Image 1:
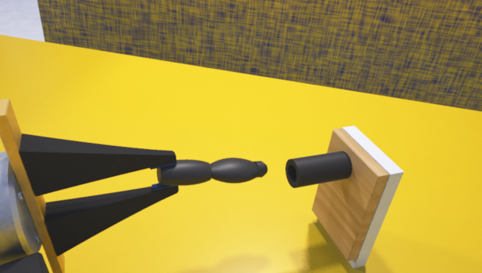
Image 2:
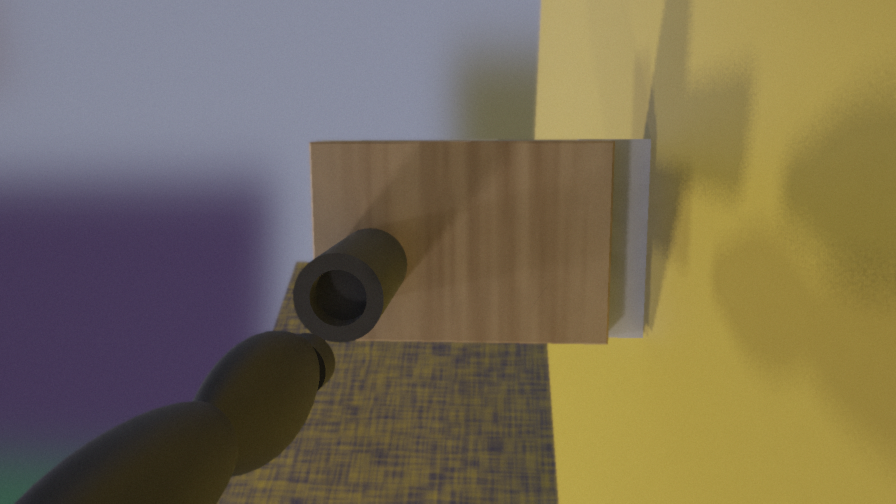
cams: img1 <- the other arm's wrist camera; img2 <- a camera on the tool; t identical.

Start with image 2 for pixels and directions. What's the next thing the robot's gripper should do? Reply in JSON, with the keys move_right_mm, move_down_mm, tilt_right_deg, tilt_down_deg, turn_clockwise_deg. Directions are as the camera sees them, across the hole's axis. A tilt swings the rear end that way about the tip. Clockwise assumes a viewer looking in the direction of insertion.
{"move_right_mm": 1.2, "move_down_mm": -8.1, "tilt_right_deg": 8, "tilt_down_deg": 0, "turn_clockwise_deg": 0}
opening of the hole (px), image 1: (292, 173)
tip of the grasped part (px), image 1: (265, 168)
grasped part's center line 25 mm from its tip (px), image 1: (233, 170)
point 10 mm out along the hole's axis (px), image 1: (279, 175)
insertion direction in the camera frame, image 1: [0.94, -0.12, 0.33]
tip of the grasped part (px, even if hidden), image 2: (314, 355)
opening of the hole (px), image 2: (338, 298)
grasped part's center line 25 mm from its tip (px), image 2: (259, 399)
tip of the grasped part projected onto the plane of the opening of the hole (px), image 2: (333, 332)
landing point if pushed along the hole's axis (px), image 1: (287, 165)
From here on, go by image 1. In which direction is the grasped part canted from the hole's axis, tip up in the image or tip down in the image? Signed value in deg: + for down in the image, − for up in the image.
6
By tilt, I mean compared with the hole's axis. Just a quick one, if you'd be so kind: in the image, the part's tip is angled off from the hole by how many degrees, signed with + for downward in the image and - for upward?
+6°
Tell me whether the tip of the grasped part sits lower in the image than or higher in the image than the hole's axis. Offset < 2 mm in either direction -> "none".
higher
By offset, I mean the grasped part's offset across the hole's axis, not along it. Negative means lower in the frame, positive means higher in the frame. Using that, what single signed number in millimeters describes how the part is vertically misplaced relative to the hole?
+6 mm
